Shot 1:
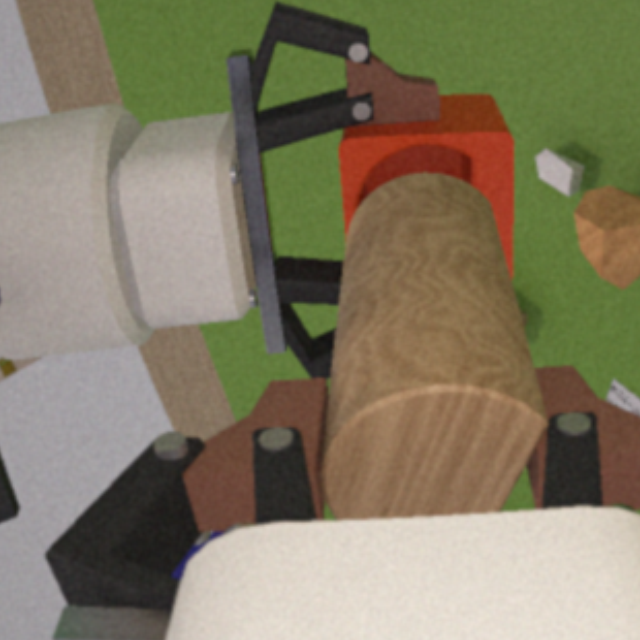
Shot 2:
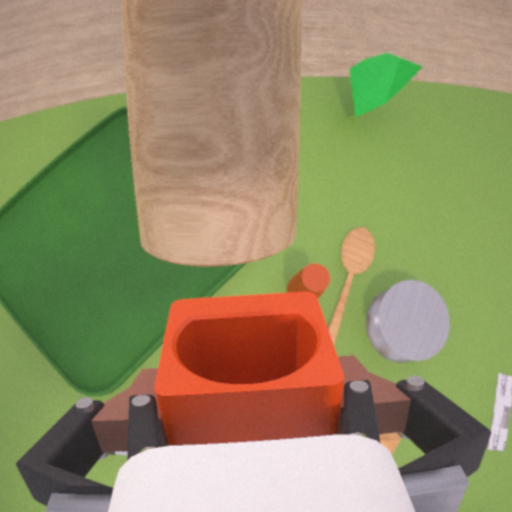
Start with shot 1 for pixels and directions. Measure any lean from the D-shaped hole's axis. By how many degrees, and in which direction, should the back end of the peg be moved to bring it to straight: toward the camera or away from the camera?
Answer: 1.9°, toward the camera
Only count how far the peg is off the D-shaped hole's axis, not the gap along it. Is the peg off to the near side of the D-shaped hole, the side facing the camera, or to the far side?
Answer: near
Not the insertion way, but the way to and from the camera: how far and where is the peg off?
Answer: 4.9 mm too close to the camera
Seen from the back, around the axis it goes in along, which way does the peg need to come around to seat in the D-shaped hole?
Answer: Counterclockwise
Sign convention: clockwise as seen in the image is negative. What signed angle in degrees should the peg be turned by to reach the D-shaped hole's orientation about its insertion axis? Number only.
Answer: 20.8
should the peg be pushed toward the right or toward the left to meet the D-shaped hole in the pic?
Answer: toward the right
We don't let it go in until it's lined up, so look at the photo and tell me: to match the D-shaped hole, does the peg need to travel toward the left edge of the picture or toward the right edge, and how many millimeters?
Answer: Toward the right edge, 1.4 mm
